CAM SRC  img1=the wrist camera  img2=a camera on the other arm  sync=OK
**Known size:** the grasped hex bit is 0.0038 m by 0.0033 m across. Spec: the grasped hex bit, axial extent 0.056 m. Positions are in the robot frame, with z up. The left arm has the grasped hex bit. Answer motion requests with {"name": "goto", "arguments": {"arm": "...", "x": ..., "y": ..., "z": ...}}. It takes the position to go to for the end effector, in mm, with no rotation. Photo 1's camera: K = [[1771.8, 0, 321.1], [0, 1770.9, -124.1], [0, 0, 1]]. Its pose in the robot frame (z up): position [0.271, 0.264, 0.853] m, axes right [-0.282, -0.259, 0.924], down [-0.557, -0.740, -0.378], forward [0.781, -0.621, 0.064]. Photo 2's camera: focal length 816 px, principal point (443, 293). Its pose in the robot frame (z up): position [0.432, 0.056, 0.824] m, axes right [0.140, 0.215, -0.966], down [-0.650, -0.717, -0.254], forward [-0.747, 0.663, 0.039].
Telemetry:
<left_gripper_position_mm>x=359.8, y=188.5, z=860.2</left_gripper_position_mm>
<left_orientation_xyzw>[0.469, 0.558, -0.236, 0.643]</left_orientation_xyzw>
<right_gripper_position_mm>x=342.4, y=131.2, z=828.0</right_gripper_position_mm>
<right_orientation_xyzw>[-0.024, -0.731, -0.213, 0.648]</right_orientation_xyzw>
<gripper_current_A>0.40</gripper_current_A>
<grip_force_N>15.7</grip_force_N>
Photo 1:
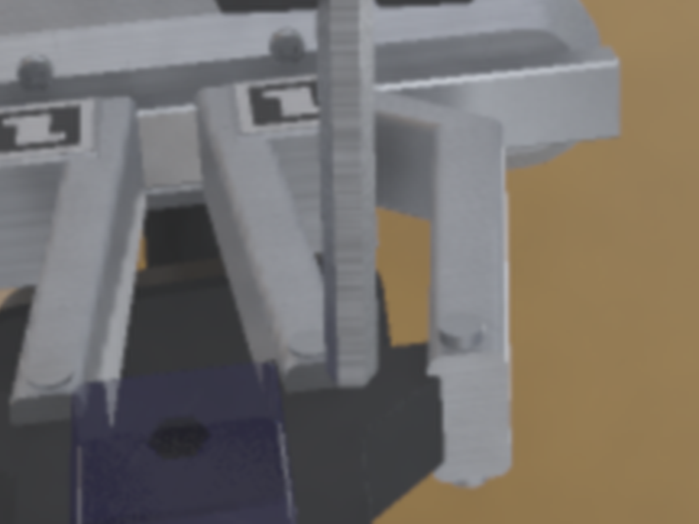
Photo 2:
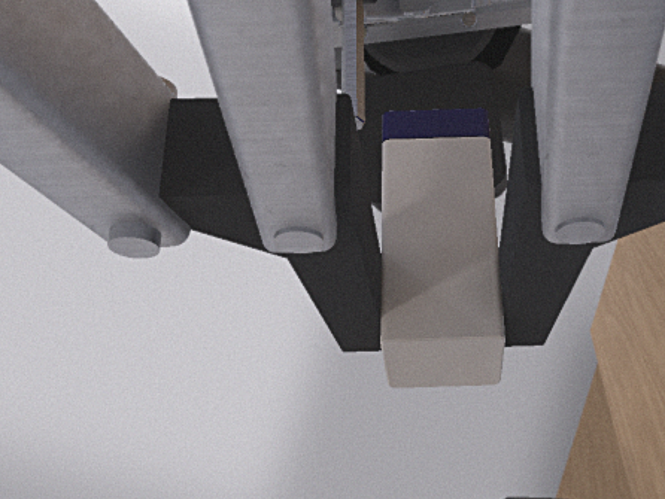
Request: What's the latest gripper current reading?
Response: 0.40 A

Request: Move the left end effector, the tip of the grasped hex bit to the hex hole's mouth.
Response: {"name": "goto", "arguments": {"arm": "left", "x": 360.8, "y": 188.3, "z": 846.8}}
